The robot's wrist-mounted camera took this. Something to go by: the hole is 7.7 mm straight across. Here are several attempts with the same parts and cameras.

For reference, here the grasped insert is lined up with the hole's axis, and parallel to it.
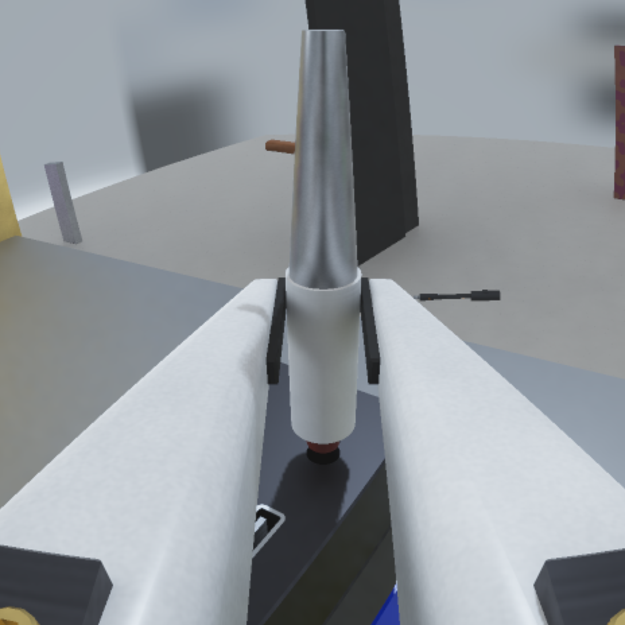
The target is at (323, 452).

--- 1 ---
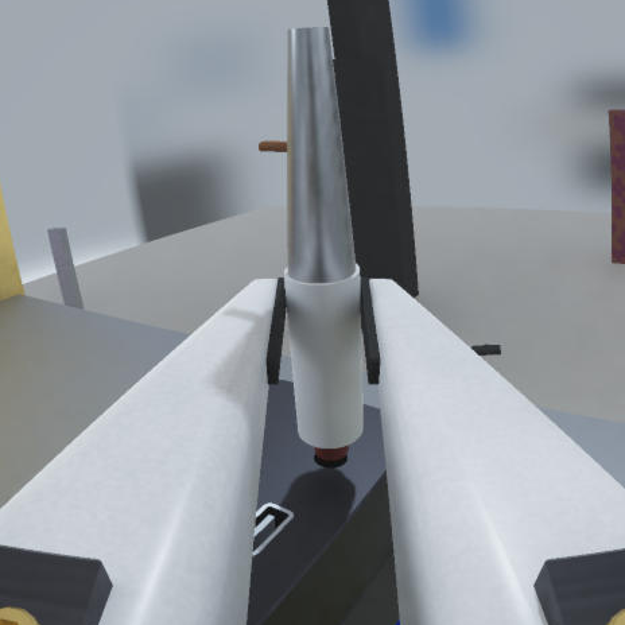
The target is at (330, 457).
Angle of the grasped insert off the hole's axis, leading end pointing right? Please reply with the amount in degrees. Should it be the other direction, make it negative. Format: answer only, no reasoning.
+3
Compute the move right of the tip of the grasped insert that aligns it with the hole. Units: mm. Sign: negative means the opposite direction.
-0.2
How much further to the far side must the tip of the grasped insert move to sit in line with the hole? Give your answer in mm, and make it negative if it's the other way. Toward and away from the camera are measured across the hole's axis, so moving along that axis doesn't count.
+3.7

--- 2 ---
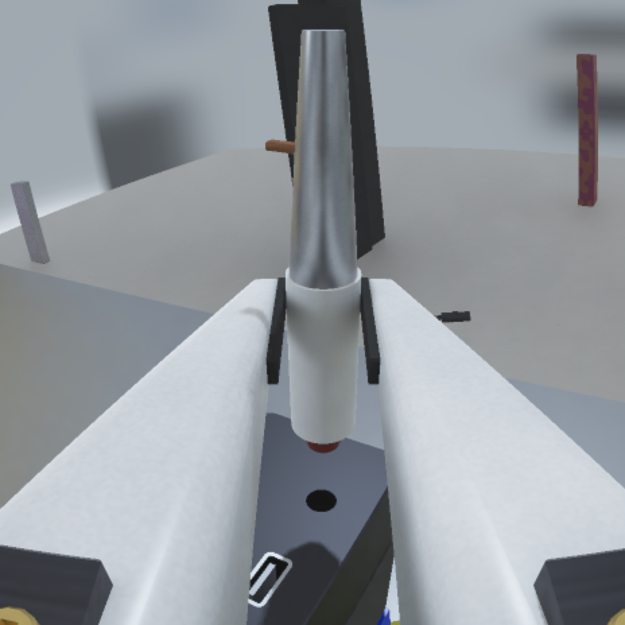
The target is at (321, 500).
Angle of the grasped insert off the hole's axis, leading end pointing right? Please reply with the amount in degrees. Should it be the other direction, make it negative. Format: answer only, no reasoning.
0
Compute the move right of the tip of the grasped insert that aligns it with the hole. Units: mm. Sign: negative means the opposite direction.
-0.4
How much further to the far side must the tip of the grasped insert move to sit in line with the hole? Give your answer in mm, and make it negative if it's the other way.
+1.6

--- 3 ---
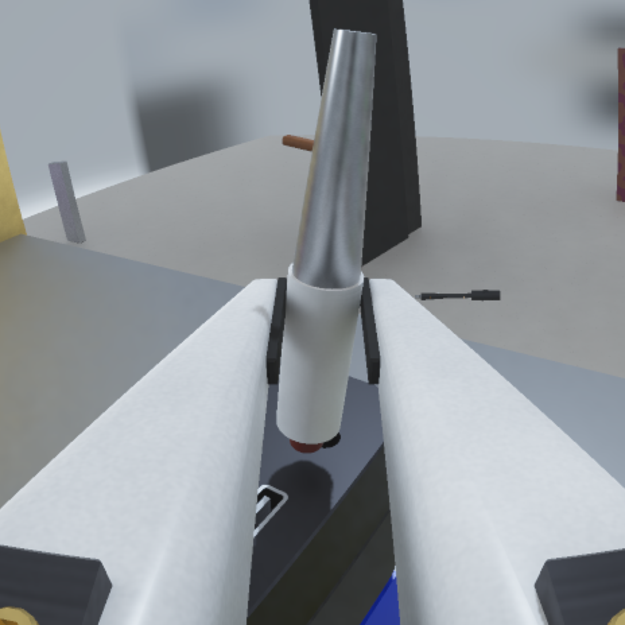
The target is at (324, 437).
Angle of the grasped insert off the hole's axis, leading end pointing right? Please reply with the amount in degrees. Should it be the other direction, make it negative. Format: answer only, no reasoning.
-6
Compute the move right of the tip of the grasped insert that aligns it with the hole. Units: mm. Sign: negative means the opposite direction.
+4.3
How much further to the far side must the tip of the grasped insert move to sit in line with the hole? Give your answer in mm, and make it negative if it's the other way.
+7.6

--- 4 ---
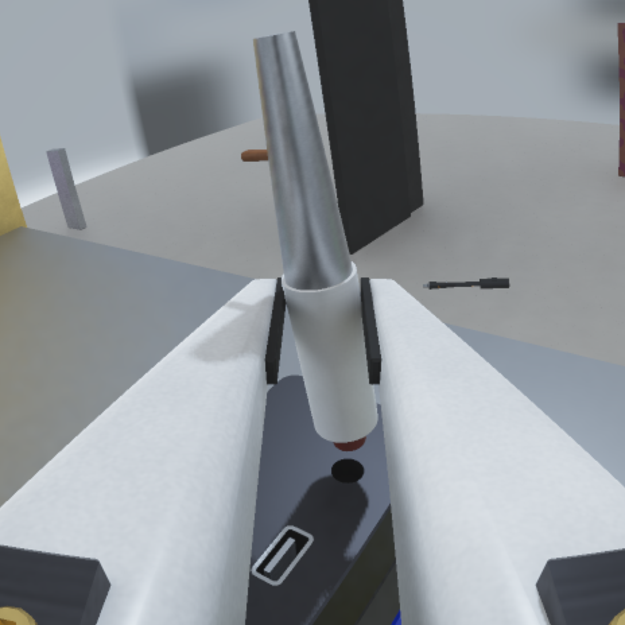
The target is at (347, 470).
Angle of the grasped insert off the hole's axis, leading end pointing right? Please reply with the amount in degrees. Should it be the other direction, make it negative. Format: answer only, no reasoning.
+8
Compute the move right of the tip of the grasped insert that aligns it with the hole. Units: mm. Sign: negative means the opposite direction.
-0.4
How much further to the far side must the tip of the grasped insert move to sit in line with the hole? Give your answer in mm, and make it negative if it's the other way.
-1.2

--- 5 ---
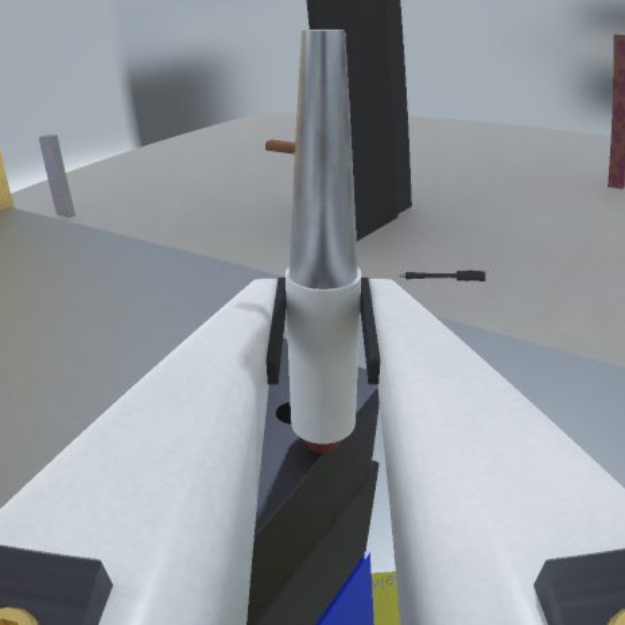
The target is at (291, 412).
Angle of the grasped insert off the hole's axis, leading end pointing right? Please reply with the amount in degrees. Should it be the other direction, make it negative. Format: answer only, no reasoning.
+2
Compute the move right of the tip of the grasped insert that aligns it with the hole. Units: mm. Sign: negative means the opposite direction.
-7.3
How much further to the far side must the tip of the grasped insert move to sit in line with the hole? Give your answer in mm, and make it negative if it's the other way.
+9.8

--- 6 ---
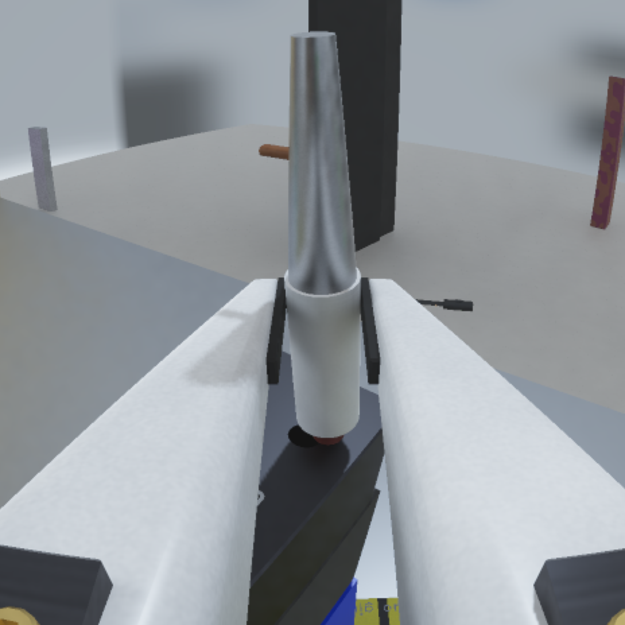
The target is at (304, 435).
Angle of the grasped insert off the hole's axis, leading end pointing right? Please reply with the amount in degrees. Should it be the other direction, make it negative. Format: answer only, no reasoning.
+8
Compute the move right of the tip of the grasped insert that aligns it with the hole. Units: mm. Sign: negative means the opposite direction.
-5.2
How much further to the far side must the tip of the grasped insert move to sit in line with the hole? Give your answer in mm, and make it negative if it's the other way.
-1.3

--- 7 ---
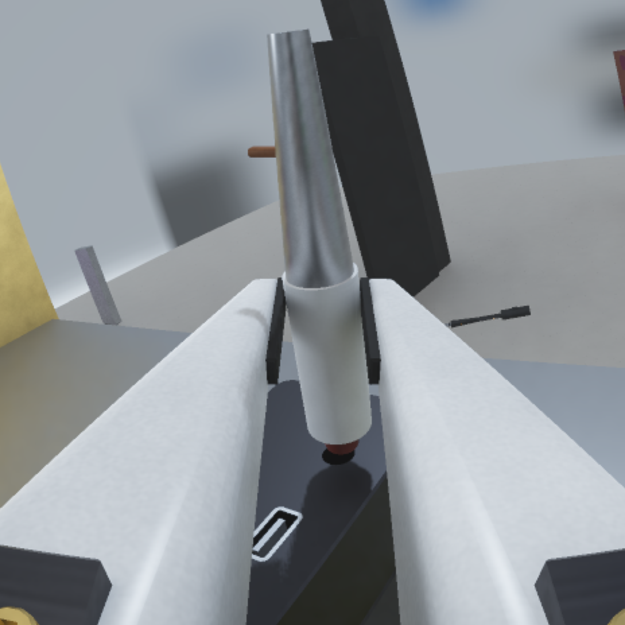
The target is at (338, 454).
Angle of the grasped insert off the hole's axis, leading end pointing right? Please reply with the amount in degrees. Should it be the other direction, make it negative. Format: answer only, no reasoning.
-2
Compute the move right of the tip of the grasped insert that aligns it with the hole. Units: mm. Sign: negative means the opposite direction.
-1.3
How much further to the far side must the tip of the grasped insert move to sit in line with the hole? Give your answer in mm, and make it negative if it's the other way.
+2.7
